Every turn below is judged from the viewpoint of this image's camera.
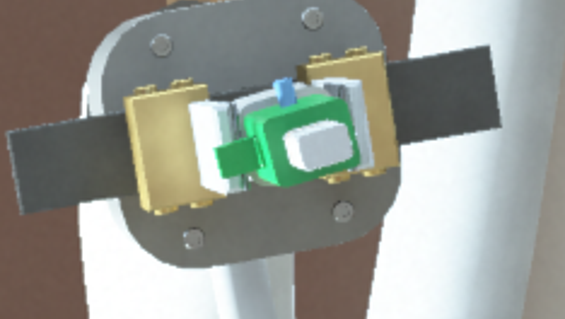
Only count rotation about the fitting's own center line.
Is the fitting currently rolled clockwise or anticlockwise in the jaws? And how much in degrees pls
anticlockwise, 6 degrees
